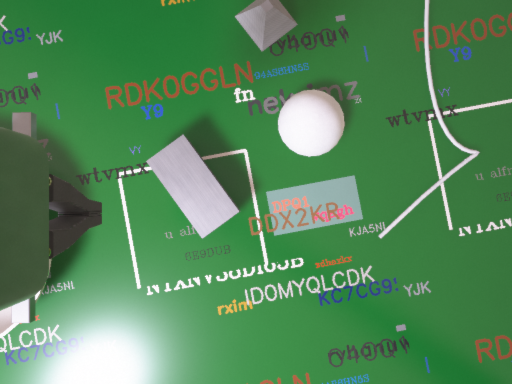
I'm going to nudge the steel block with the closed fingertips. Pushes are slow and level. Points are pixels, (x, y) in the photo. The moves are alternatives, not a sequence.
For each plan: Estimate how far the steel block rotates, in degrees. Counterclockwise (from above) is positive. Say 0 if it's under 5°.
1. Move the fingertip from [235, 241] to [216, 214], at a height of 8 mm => 0
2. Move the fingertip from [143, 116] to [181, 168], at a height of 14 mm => 0
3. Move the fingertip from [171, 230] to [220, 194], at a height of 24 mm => 47
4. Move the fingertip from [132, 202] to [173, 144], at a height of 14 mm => -33
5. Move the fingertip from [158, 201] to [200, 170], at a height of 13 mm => -44
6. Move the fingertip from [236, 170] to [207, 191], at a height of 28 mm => -23
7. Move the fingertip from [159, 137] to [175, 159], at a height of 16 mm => 0
